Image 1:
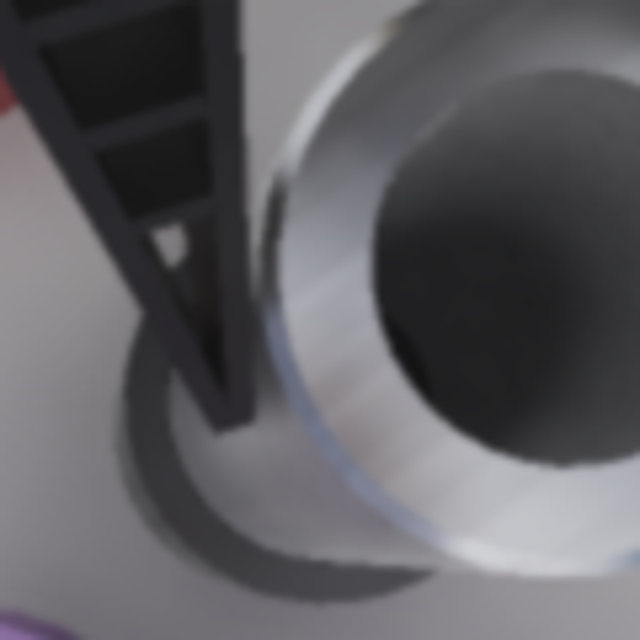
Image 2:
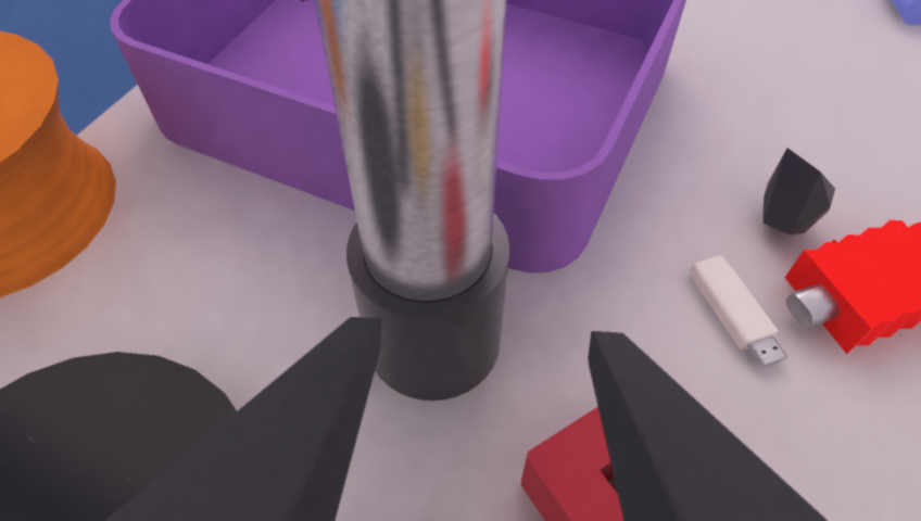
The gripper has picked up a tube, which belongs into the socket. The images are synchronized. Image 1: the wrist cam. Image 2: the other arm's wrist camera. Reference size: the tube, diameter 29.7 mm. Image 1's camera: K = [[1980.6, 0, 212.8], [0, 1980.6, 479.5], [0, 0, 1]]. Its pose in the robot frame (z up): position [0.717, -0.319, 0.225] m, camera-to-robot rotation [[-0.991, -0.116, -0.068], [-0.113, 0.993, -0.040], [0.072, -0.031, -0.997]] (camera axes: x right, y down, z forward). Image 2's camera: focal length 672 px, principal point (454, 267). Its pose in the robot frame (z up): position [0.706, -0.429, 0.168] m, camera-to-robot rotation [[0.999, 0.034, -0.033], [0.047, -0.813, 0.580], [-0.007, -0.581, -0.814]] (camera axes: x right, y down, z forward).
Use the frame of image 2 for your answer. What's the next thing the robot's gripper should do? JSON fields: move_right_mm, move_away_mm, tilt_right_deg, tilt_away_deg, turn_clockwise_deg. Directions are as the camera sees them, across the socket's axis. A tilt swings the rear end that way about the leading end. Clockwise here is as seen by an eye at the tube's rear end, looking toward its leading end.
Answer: {"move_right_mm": 0.0, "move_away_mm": -0.1, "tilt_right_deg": 0, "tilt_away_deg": 0, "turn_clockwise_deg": 0}
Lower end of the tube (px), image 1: (328, 400)
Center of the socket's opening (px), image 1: (328, 399)
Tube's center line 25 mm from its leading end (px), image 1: (369, 377)
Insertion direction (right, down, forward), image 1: [-0.07, 0.03, 1.00]
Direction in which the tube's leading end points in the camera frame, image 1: [-0.07, 0.03, 1.00]
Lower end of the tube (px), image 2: (427, 247)
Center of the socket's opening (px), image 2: (427, 247)
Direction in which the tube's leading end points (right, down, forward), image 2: [0.01, 0.58, 0.81]
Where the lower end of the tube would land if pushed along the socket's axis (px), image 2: (427, 247)
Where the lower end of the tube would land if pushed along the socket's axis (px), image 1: (328, 400)
